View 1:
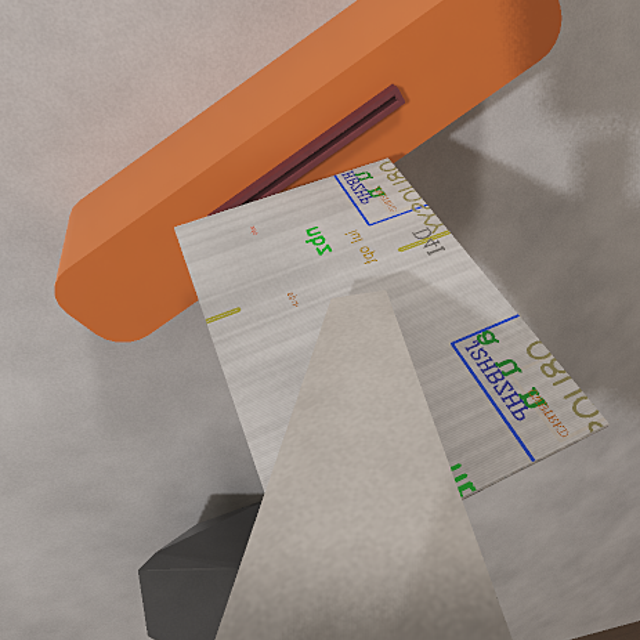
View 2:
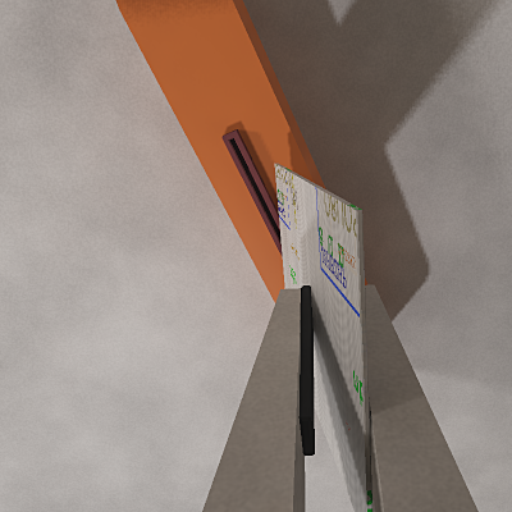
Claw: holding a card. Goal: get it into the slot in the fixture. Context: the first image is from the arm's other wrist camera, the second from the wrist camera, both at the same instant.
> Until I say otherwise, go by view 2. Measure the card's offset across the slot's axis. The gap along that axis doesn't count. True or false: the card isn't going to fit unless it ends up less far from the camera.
True
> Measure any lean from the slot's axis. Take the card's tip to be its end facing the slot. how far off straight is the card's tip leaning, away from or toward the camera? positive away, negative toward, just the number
+7°
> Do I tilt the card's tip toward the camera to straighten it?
Yes.
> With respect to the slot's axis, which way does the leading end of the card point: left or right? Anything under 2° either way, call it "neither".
Left
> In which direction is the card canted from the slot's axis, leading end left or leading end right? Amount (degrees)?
Left, 9°
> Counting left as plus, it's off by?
-4 mm
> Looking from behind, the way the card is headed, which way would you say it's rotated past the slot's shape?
Clockwise.
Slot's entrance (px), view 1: (306, 161)
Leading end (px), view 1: (286, 192)
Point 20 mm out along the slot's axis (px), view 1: (326, 194)
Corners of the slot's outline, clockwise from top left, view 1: (220, 219), (391, 98), (394, 103), (224, 223)
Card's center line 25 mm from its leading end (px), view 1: (322, 254)
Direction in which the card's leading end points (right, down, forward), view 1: [-0.44, -0.67, 0.60]
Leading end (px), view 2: (283, 258)
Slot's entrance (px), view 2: (274, 225)
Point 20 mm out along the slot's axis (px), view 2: (270, 246)
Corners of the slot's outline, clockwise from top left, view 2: (231, 143), (235, 141), (312, 298), (309, 299)
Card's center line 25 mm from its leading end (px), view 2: (297, 281)
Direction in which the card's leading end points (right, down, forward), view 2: [-0.27, -0.29, 0.92]
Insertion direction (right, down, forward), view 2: [-0.09, -0.39, 0.92]
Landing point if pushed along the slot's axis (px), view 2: (285, 249)
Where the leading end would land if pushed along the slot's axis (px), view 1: (280, 179)
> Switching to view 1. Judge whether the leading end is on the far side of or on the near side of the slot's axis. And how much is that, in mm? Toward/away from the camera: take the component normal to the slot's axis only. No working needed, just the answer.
Far side, 1 mm
